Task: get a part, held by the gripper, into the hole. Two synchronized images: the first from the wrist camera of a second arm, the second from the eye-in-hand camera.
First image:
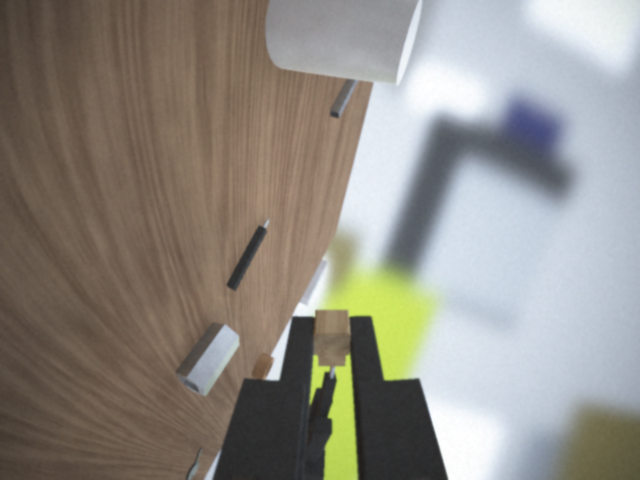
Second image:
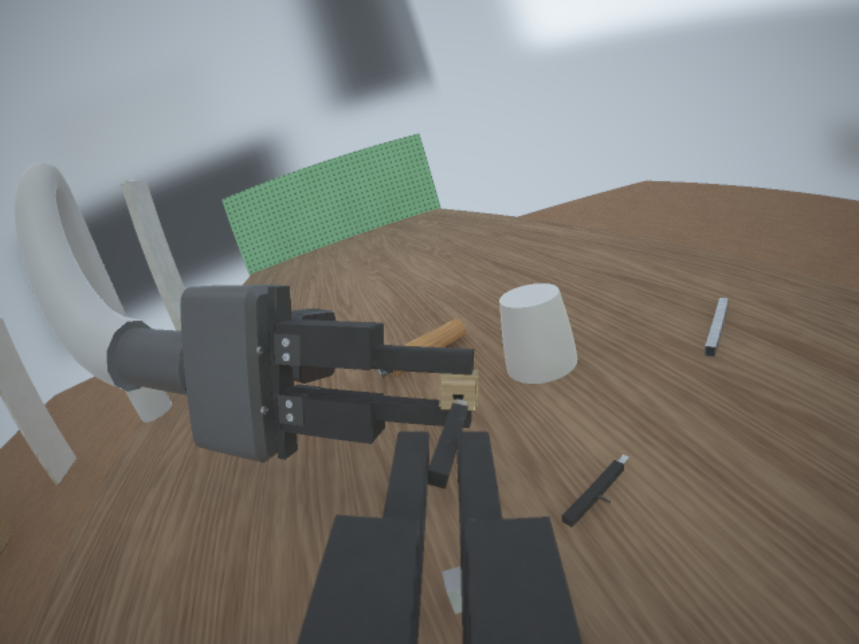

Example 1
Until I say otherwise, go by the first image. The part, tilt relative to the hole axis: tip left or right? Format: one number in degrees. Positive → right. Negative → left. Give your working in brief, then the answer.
Tip at [333, 365]
30 mm back along its center line: [325, 400]
If it were straight, that would be at [332, 396]
The difference has a component of 7.5 px left
At about 1.67 px/mm, that's 7.5 / 1.67 = 4.5 mm
Its tail end leans asin(4.5 / 30) = 9° that way, so its tip points right
Final answer: 9

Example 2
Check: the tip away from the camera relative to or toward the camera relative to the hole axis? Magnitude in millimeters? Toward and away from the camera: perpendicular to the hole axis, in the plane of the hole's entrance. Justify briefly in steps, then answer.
The first image: tip at [333, 365], hole at [331, 355]
The second image: tip at [461, 401], hole at [458, 397]
Let g be the gap along the axis, d the offset away from the first image's camera, and s the offset to the right in the first image
s ≈ 0.7 mm
In the first image it looks 5.3 mm out along the axis: 0.69 g - 0.73 d = 5.3
In the second image it looks 1.9 mm across the axis (right is positive): 1.0 d - 0.07 s = 1.9
Solving: g = 9.7 mm, d = 1.9 mm
Final answer: 1.9 mm away

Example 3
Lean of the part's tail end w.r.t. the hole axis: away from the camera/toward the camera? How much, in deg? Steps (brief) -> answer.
Tip at [333, 365]
30 mm back along its center line: [325, 400]
If it were straight, that would be at [332, 396]
The difference has a component of 4.3 px toward the camera
At about 1.3 px/mm, that's 4.3 / 1.3 = 3.3 mm
Its tail end leans asin(3.3 / 30) = 6° that way, so its tip points away from the camera
Final answer: 6 degrees toward

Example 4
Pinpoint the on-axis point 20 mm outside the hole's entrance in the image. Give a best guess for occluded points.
[331, 379]

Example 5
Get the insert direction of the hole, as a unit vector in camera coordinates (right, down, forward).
[-0.02, -0.91, -0.42]

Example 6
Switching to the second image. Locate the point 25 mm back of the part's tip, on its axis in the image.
[453, 428]

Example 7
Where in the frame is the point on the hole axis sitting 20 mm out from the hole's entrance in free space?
[456, 410]

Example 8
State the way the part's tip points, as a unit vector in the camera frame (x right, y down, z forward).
[0.21, -0.26, 0.94]

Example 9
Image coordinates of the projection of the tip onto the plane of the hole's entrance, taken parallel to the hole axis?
[462, 395]

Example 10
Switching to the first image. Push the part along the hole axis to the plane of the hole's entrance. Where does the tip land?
[333, 353]
